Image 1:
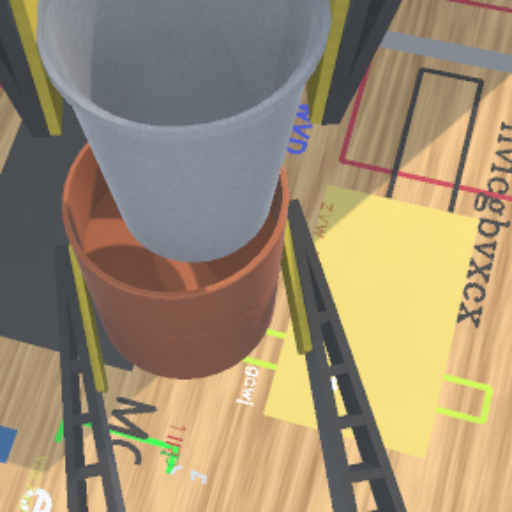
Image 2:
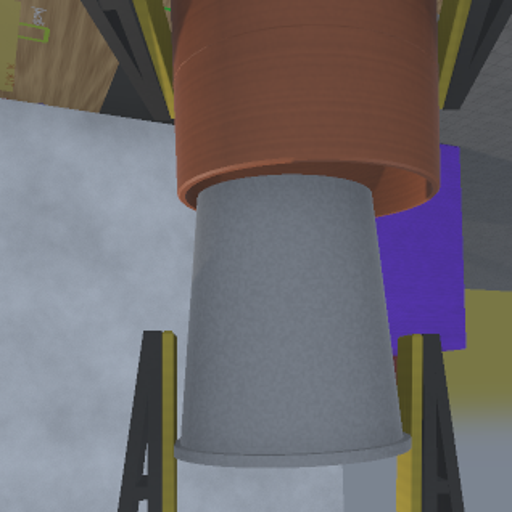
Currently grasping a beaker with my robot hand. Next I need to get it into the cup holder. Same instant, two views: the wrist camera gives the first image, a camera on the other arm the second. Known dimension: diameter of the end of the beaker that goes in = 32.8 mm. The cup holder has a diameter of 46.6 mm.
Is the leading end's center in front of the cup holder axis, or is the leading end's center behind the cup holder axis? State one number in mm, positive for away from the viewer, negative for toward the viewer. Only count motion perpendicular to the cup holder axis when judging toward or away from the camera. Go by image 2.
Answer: -1.0
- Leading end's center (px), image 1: (195, 194)
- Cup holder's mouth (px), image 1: (174, 195)
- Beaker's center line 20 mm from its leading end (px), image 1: (190, 131)
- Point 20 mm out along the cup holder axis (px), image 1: (166, 132)
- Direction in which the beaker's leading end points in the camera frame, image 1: [0.07, 0.29, 0.95]
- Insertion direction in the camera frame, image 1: [0.07, 0.29, 0.95]
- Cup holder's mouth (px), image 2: (308, 198)
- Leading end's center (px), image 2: (284, 198)
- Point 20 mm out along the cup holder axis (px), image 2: (311, 303)
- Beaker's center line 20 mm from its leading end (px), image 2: (288, 304)
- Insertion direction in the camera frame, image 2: [-0.03, -1.00, -0.04]
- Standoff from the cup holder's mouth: 0.2 mm
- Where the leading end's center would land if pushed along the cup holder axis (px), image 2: (284, 197)
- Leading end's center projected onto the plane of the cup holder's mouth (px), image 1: (195, 195)
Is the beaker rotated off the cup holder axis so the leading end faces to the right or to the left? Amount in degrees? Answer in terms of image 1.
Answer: 0.0 deg
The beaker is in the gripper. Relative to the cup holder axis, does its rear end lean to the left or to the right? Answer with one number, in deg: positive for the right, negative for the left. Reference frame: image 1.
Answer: 0.0
